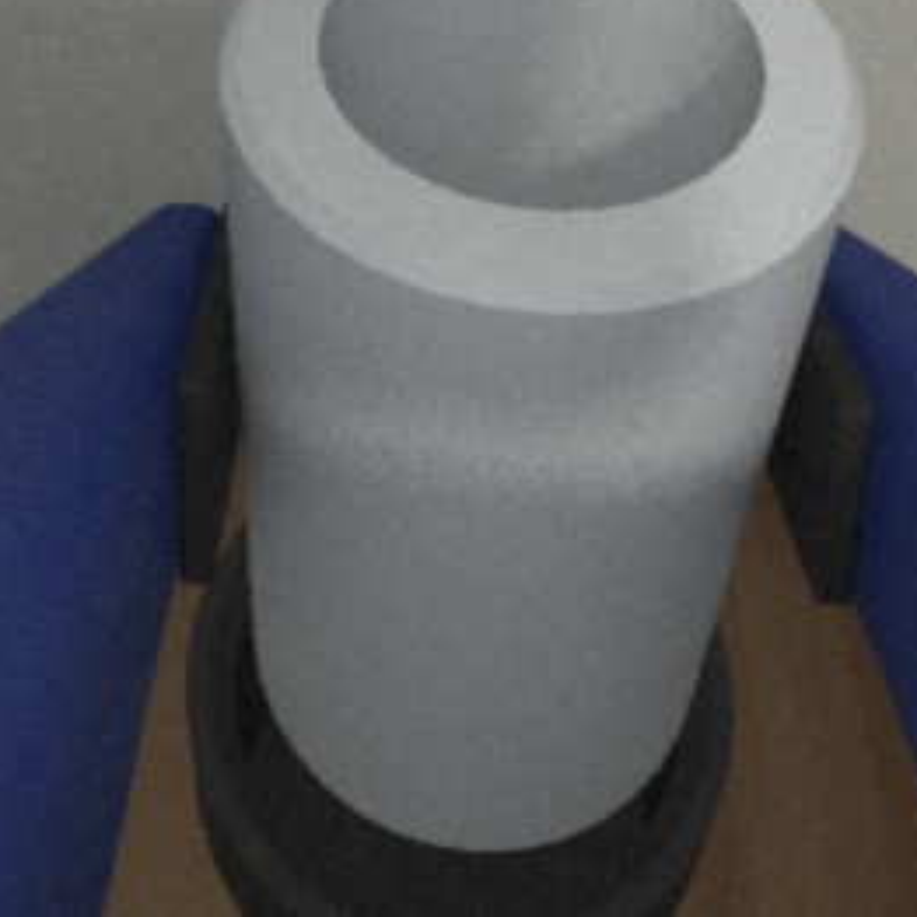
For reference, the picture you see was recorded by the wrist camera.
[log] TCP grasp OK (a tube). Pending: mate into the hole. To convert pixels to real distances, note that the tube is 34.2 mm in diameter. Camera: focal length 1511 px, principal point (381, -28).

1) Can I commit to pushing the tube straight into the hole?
Yes. It's lined up and straight, so slide it straight in.

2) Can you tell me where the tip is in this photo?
(474, 613)

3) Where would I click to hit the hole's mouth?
(458, 663)

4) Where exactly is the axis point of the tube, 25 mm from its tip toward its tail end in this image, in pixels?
(496, 423)

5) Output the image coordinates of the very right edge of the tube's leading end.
(696, 646)

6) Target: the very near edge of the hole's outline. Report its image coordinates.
(432, 909)

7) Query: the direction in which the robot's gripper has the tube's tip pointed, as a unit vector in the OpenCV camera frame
[-0.02, 0.78, 0.63]

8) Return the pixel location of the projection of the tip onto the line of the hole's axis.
(464, 608)

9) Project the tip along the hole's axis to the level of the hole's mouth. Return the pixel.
(468, 668)

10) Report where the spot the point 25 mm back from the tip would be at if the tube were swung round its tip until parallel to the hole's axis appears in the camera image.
(495, 423)
